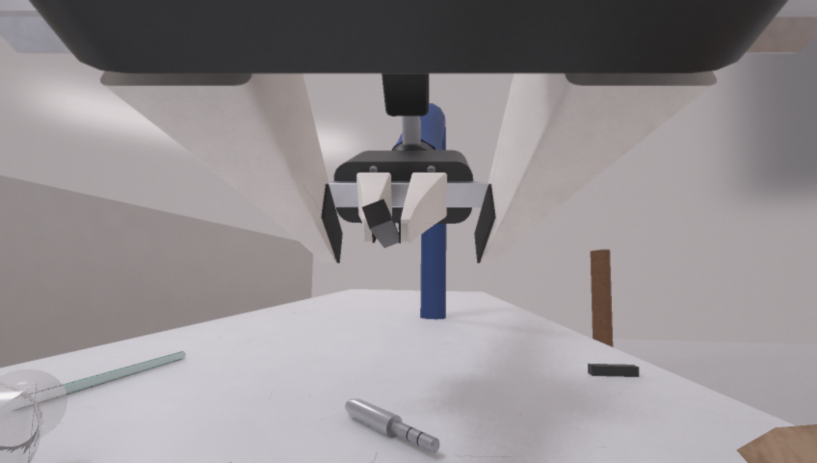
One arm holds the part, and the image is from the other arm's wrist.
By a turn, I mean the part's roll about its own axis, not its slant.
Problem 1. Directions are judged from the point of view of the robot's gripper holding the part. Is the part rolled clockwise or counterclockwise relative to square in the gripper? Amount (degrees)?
22° clockwise
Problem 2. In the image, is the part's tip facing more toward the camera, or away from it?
Toward
